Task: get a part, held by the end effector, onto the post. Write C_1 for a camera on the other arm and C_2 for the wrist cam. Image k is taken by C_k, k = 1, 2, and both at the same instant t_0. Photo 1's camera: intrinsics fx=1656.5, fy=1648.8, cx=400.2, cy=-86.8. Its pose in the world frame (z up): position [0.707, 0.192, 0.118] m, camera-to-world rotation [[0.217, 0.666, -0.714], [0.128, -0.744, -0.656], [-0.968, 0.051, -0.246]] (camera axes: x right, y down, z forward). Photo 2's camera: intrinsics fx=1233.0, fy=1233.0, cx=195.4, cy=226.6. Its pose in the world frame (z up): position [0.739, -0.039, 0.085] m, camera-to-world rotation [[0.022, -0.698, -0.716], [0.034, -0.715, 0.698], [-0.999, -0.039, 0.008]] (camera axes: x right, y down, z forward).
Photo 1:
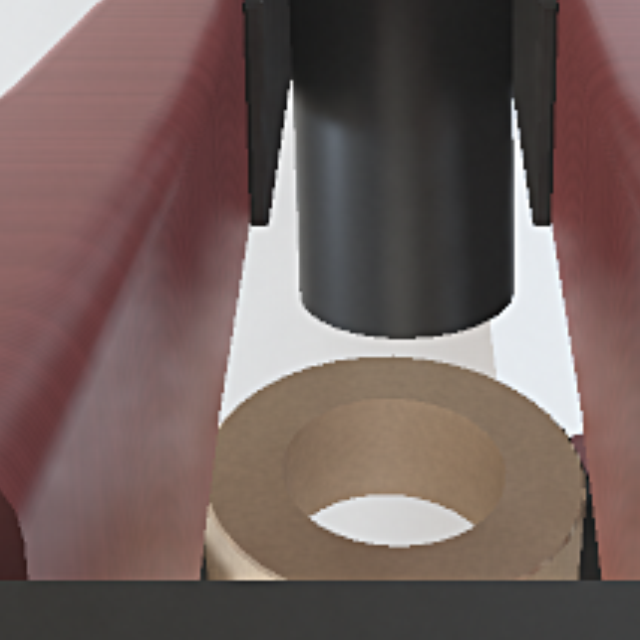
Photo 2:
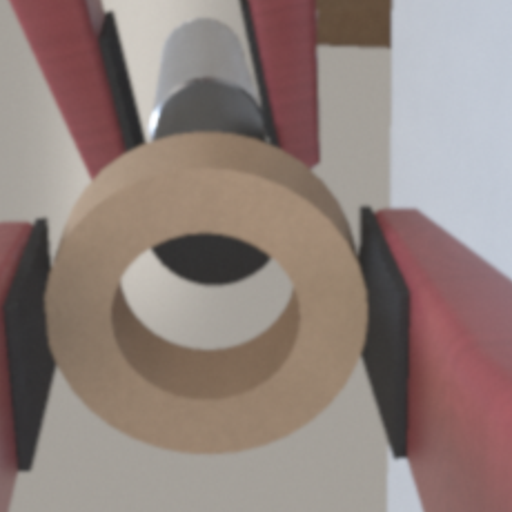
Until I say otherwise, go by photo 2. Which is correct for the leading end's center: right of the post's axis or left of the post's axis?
Left
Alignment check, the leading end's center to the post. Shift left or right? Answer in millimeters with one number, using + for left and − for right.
-1.3
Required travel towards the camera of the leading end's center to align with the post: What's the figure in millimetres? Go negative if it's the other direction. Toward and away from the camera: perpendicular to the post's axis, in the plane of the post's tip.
+1.6
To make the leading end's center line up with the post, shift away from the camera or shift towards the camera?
Towards
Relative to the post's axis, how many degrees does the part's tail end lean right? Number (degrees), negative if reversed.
-2.2
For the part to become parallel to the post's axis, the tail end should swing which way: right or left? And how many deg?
2.2 deg right
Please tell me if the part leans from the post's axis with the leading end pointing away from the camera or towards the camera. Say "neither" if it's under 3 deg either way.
Towards
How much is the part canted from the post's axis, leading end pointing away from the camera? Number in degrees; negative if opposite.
-7.9
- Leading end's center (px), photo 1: (394, 467)
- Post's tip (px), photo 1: (407, 289)
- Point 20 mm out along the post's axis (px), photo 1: (411, 495)
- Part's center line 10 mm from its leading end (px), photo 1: (390, 556)
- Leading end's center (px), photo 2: (207, 272)
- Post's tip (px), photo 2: (214, 217)
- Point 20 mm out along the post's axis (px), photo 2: (218, 263)
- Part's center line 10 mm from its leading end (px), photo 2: (205, 313)
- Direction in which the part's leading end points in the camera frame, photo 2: [0.03, -0.40, 0.92]
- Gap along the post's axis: 18.1 mm
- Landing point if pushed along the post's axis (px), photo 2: (205, 230)
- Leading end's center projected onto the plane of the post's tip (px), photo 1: (389, 282)
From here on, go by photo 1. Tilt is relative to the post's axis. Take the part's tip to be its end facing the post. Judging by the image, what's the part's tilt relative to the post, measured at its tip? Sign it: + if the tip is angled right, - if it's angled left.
3.4°
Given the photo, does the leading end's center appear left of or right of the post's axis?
Left
